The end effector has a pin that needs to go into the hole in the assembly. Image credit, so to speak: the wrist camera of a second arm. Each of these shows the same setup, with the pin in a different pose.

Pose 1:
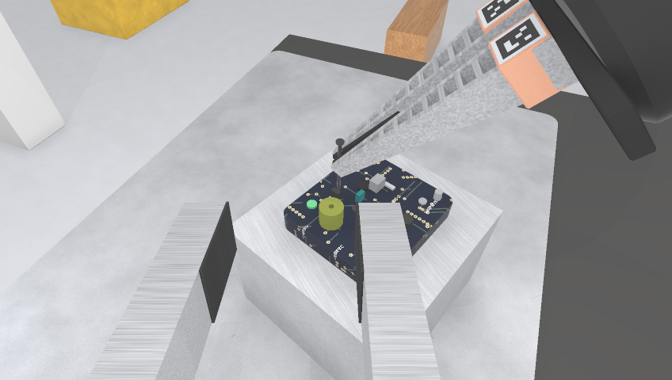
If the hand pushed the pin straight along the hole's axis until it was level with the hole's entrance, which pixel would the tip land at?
[338, 201]
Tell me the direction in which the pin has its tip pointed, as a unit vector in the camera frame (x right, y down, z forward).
[-0.02, 0.69, 0.73]

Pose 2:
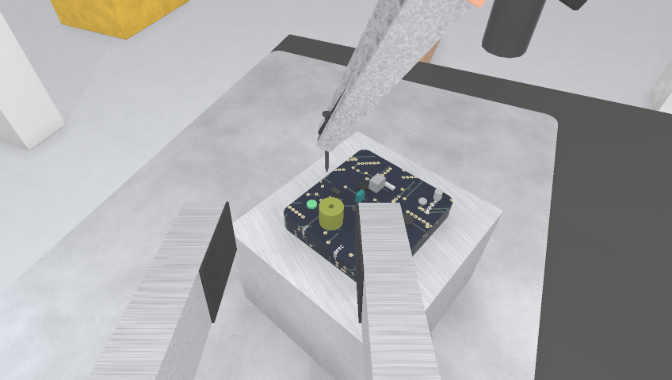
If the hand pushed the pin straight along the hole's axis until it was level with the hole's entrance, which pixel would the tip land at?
[326, 203]
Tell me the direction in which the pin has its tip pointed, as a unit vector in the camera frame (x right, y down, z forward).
[-0.01, 0.76, 0.65]

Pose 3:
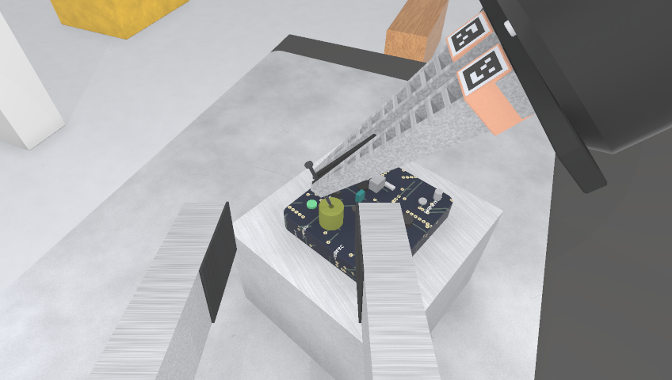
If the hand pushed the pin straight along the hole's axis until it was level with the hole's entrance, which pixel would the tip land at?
[331, 206]
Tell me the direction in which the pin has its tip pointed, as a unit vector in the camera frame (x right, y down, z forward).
[0.32, 0.63, 0.71]

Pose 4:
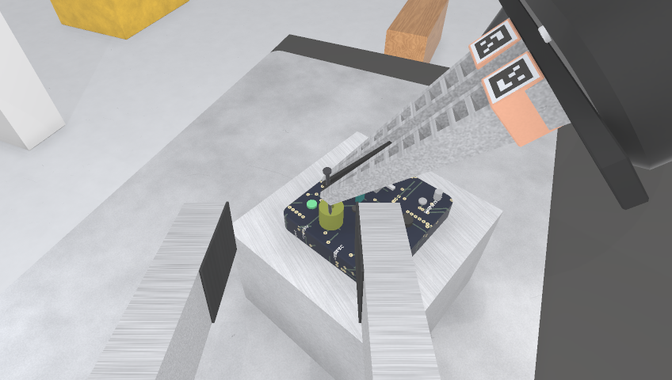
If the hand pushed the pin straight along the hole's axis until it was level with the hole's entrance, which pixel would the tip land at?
[330, 217]
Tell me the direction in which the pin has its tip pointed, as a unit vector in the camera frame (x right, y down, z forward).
[0.04, 0.66, 0.75]

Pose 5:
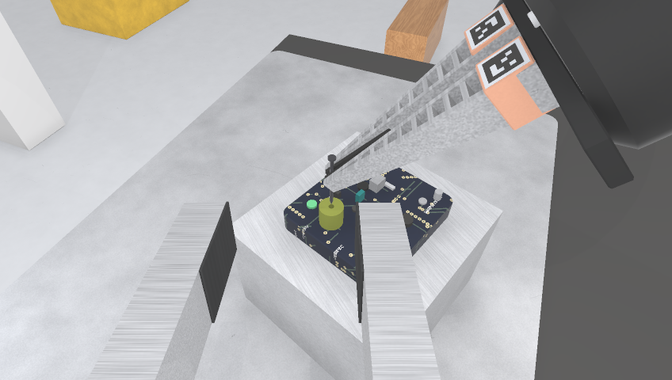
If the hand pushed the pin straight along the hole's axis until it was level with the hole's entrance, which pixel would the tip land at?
[331, 206]
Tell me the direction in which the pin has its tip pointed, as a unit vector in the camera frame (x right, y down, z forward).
[-0.02, 0.69, 0.73]
